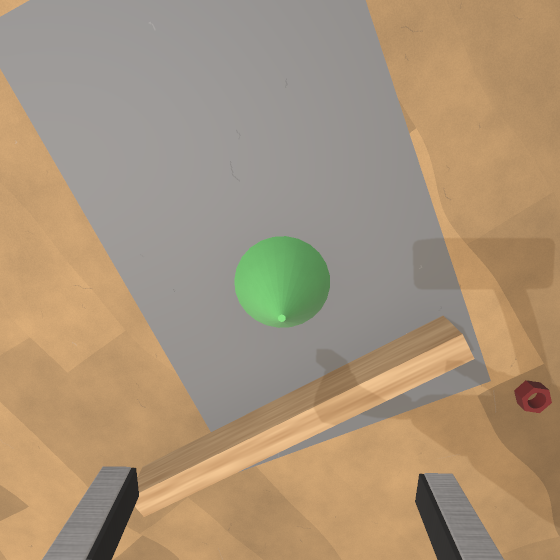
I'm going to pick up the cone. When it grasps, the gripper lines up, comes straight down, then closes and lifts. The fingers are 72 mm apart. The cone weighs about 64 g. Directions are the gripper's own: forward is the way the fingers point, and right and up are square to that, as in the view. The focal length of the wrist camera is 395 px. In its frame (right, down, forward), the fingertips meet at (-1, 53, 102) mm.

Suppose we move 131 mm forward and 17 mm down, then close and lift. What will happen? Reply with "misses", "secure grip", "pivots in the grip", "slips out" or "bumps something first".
misses

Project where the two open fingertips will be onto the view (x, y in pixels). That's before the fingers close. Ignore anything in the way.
(218, 332) and (341, 334)

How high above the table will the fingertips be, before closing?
42 mm

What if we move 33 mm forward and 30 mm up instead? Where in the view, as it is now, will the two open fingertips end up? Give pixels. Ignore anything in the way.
(166, 322) and (394, 326)

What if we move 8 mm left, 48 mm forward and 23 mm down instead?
(165, 432) and (349, 436)

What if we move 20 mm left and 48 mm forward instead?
(129, 380) and (321, 384)

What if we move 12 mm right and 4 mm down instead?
(185, 494) and (461, 500)
